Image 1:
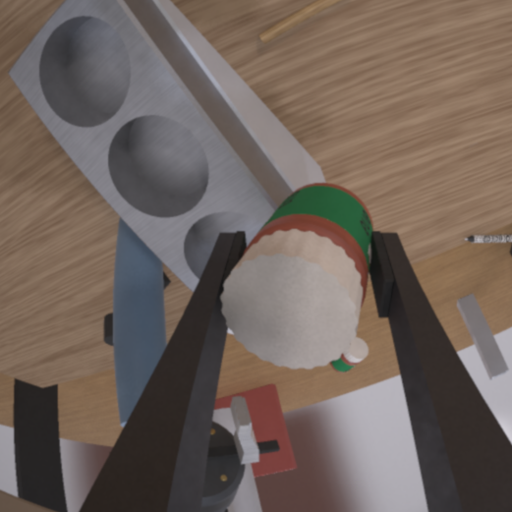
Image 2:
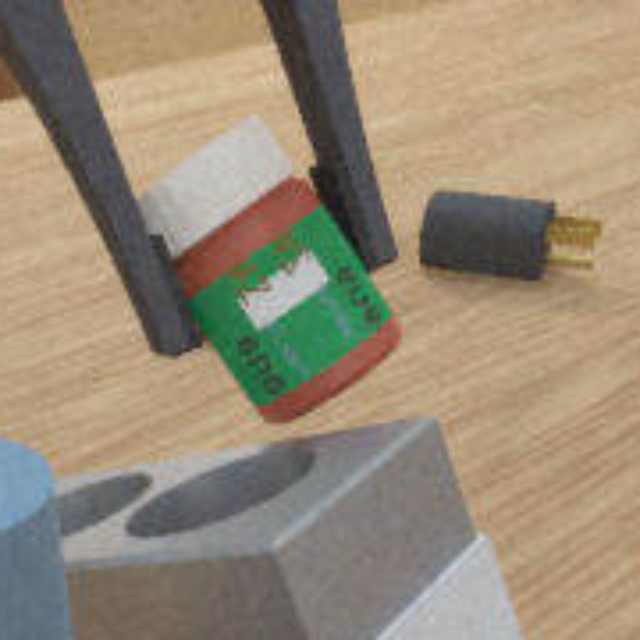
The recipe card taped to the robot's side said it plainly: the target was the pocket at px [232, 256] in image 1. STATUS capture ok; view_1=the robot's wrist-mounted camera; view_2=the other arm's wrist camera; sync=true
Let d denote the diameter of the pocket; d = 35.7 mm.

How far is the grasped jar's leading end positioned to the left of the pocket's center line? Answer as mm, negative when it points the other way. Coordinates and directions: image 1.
-29.5
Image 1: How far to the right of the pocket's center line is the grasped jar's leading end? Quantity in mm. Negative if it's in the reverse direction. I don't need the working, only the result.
29.5
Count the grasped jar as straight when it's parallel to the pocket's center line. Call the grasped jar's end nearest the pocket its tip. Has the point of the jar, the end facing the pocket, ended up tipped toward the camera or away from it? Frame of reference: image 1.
Away from it
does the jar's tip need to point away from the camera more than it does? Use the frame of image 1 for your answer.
no
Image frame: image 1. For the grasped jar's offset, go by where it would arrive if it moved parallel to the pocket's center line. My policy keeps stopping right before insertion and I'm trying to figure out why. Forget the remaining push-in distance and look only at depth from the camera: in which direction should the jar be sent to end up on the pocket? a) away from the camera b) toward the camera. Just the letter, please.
a
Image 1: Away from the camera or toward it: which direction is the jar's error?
Toward the camera.
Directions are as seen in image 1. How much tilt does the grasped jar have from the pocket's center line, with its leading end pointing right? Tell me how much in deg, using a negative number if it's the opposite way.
13.0
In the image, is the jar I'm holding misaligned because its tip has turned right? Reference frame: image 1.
Yes
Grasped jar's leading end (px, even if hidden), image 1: x=325, y=227
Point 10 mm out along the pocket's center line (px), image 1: x=227, y=274
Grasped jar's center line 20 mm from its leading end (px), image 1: x=312, y=256
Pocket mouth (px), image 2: x=219, y=491
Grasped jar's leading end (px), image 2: x=338, y=383
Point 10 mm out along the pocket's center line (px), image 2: x=199, y=438
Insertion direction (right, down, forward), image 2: [0.36, 0.89, 0.29]
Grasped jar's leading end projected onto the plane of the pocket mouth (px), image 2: x=347, y=410
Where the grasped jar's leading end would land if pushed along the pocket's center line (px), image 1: x=324, y=219
